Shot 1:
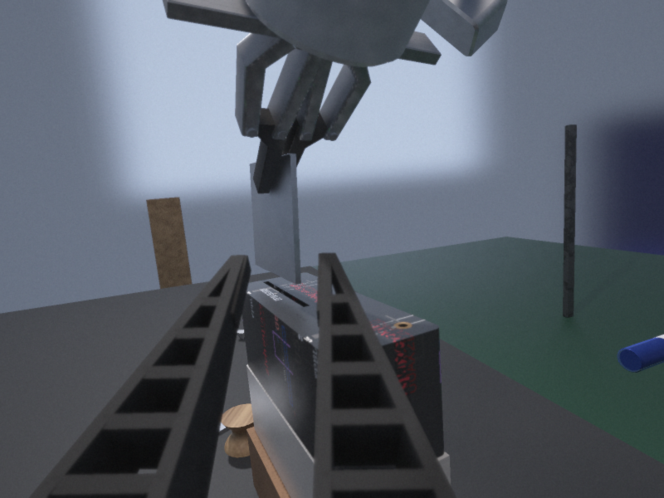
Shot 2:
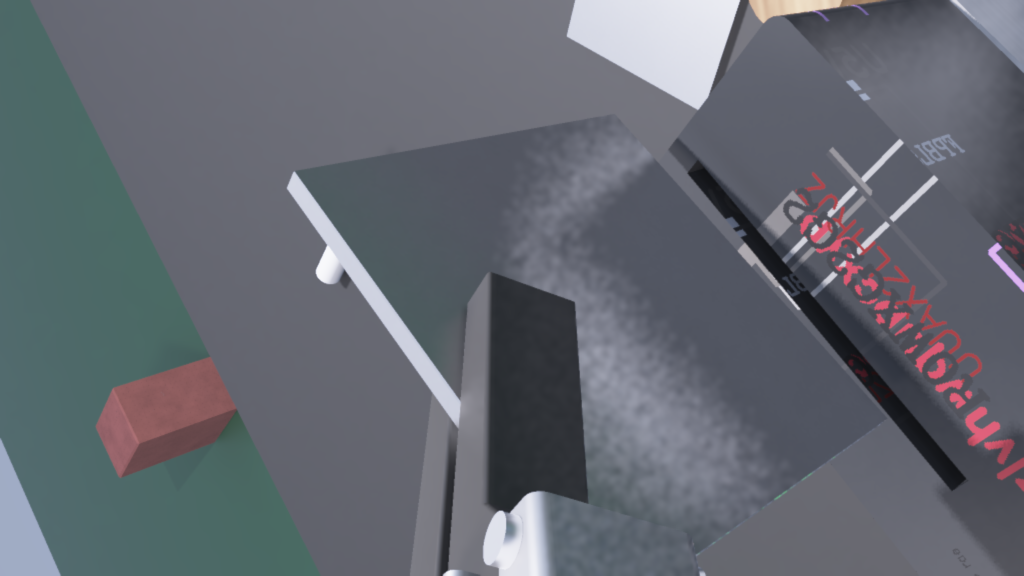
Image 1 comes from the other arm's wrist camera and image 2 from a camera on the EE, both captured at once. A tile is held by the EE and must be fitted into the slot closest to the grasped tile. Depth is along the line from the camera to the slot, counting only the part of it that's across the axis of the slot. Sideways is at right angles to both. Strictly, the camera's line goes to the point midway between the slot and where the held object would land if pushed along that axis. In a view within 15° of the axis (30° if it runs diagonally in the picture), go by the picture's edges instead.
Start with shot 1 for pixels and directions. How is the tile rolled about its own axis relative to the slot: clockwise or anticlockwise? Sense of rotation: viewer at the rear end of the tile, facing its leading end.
anticlockwise

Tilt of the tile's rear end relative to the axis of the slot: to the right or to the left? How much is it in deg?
3 degrees right

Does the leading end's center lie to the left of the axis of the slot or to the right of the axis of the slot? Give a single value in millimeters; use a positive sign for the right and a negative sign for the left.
-3

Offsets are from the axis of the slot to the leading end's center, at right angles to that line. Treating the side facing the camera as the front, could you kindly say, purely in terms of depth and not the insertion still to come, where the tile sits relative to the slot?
Behind it

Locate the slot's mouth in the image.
(283, 292)

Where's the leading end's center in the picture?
(275, 273)

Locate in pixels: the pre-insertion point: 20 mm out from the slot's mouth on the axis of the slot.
(279, 258)

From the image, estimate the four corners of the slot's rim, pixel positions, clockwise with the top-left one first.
(262, 282), (268, 281), (310, 305), (303, 307)

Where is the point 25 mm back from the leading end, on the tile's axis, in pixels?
(273, 231)

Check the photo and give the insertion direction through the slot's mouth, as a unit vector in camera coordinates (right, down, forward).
[0.08, 0.98, 0.16]

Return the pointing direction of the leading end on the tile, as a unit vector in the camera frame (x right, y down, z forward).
[0.03, 0.99, 0.15]

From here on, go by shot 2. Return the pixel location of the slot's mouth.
(817, 315)

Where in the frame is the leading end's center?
(736, 261)

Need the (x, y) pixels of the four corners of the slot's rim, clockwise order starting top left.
(697, 159), (968, 480), (951, 491), (687, 173)

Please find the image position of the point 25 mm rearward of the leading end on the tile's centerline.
(645, 297)

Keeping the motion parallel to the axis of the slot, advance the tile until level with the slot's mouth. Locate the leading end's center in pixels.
(767, 249)

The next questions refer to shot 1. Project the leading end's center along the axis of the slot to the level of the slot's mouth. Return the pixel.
(277, 287)

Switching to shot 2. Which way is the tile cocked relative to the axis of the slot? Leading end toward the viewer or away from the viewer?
away
